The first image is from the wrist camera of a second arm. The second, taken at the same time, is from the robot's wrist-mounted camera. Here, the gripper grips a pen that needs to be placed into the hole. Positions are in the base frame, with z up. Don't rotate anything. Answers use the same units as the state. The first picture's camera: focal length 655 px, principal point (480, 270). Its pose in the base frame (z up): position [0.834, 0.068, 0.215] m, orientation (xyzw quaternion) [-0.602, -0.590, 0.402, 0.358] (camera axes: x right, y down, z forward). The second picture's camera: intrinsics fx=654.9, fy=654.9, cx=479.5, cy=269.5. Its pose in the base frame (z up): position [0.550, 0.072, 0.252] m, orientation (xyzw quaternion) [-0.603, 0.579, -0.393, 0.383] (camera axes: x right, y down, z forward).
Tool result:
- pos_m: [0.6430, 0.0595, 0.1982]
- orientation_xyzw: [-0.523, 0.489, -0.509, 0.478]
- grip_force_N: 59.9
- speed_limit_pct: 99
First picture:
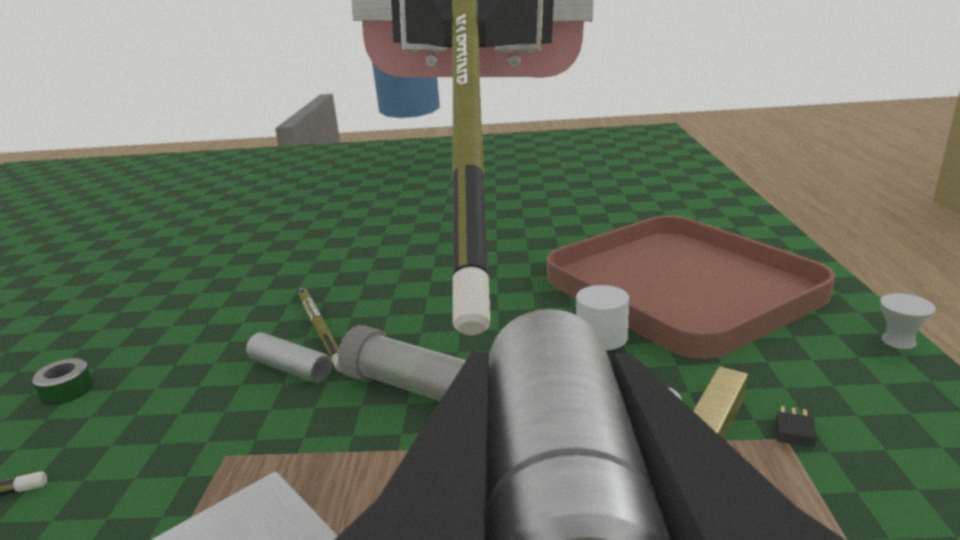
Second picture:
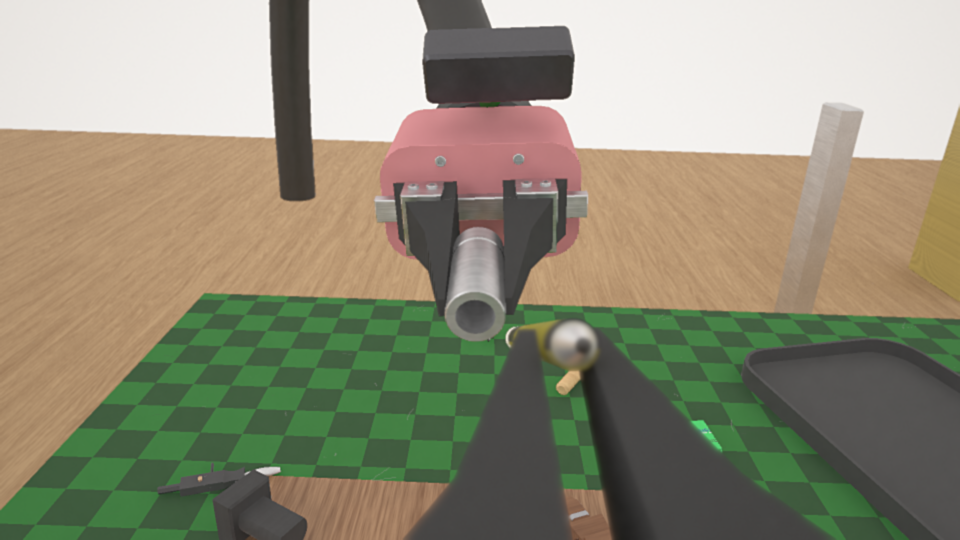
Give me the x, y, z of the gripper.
[0.6430, 0.0595, 0.1982]
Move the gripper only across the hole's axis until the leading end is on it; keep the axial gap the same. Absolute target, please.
[0.6431, 0.0728, 0.1972]
